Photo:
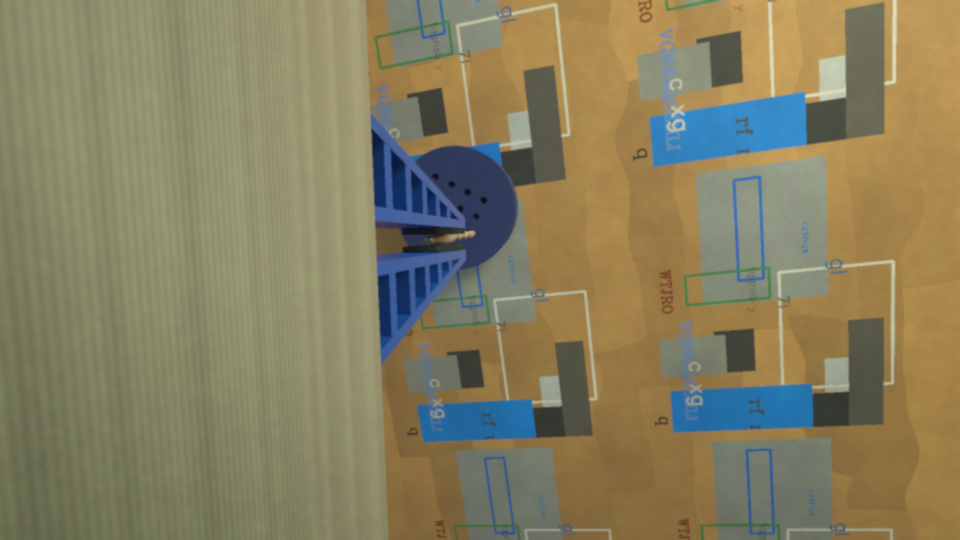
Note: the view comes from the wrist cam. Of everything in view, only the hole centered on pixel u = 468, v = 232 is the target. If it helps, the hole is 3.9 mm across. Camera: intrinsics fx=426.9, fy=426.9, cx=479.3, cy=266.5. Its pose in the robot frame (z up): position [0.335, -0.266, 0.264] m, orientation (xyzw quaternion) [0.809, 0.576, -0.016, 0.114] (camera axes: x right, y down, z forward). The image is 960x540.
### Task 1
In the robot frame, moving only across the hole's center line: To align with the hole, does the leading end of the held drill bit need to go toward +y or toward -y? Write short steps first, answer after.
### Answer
Move to the right ≈ -13.5 mm, along [0.34, 0.94, 0.00]
Move toward the bottom of the picture ≈ 5.3 mm, along [0.94, -0.34, 0.00]
y: -13.5 × 0.94 + 5.3 × -0.34 = -14.5 mm
=> -y

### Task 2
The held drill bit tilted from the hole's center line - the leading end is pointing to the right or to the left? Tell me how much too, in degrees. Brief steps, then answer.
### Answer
Leading end at (472,234)
50 mm back along its center line: (428,241)
If it were straight, that would be at (444,249)
The difference has a component of 16.3 px to the left
At about 3.12 px/mm, that's 16.3 / 3.12 = 5.2 mm
Its tail end leans asin(5.2 / 50) = 6° that way, so its leading end points to the right
=> right, 6°

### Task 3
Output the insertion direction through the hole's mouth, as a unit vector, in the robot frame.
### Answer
[0.00, 0.00, -1.00]

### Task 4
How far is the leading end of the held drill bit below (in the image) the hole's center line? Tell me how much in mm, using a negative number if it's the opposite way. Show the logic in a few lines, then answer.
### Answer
Leading end at (472,234), hole at (468,232)
Gap along the axis ≈ 63.6 mm
Pushed straight in, it lands at (491,223)
Its miss has a component of 9.2 px toward the top of the picture
Scale that way ≈ 1.74 px/mm
Offset = 9.2 / 1.74 = 5.3 mm
=> -5.3

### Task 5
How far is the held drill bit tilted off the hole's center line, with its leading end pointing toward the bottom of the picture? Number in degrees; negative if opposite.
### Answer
+3

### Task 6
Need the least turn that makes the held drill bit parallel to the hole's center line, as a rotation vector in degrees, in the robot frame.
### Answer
[-5, 5, 0]

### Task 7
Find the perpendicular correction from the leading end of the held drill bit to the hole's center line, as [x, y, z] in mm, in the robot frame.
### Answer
[0.4, -14.5, 0.0]

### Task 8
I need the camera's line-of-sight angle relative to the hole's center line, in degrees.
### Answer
12°

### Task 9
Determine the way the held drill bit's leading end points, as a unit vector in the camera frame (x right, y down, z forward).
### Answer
[0.26, -0.12, 0.96]

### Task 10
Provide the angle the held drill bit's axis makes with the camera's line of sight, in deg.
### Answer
16°
